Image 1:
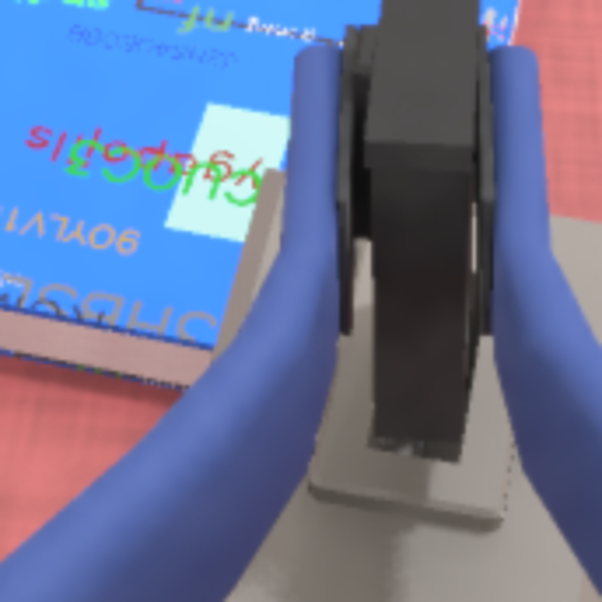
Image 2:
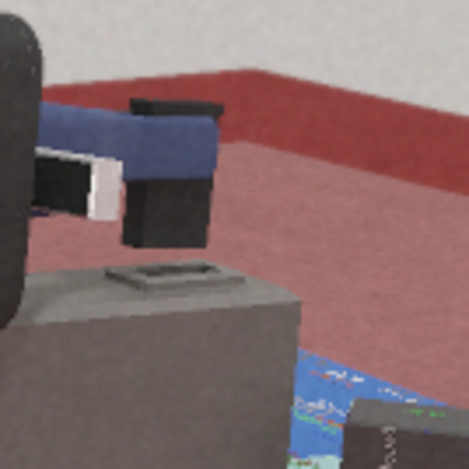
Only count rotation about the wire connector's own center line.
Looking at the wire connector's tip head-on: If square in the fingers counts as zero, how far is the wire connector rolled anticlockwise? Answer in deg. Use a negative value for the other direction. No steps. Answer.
3.4

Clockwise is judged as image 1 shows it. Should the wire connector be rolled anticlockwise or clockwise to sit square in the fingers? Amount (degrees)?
anticlockwise, 3.4 degrees

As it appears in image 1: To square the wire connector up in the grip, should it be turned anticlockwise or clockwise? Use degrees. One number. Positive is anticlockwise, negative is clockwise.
3.4
